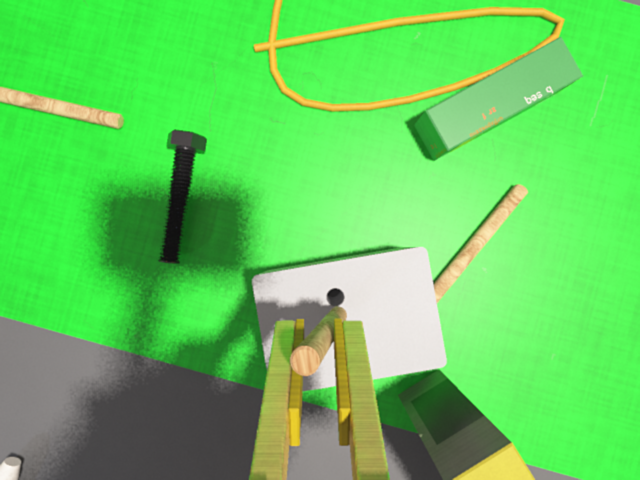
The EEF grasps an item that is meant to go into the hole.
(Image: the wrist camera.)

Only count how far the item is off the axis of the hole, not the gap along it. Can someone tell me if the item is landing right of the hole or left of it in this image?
It's landing right of it.
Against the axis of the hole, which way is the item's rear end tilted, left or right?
left
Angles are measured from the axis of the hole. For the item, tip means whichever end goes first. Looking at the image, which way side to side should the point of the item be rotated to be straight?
Left
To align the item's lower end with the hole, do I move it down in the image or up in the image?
up
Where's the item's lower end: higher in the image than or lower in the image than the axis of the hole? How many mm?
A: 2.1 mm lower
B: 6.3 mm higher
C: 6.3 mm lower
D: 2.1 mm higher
C
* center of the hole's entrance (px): (335, 297)
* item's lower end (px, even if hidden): (338, 315)
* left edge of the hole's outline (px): (326, 297)
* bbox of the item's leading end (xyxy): [331, 307, 345, 322]
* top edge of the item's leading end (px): (338, 307)
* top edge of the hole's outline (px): (335, 288)
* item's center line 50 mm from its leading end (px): (318, 342)
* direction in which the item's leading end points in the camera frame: [0.15, 0.02, 0.99]
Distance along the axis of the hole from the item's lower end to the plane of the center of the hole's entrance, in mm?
Can't tell exactly when looking along the axis: roughly 0 to 7 mm. A side view would help.
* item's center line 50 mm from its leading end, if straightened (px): (346, 343)
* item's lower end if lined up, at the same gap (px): (335, 298)
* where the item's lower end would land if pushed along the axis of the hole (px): (338, 313)
